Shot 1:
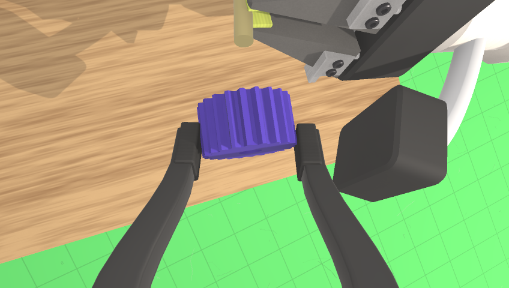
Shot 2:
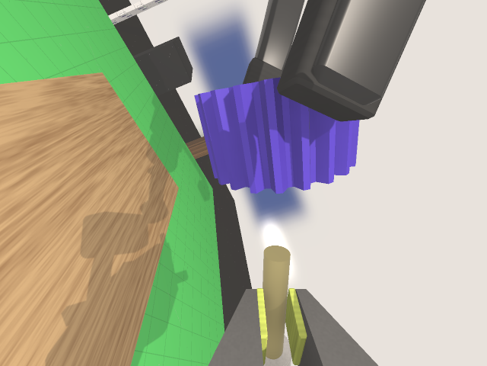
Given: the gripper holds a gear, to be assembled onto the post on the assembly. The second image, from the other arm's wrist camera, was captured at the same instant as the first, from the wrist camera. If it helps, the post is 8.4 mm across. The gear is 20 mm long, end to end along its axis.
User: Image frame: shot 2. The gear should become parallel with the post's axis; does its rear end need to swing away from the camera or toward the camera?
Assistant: Away
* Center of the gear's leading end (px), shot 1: [243, 102]
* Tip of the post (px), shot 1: [243, 41]
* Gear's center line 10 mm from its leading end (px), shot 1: [247, 127]
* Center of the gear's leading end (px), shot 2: [279, 161]
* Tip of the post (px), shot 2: [276, 253]
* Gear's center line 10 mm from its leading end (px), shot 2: [276, 124]
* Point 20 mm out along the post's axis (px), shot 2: [280, 193]
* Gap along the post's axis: 29.2 mm
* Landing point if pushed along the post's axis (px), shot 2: [274, 252]
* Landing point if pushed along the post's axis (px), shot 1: [242, 42]
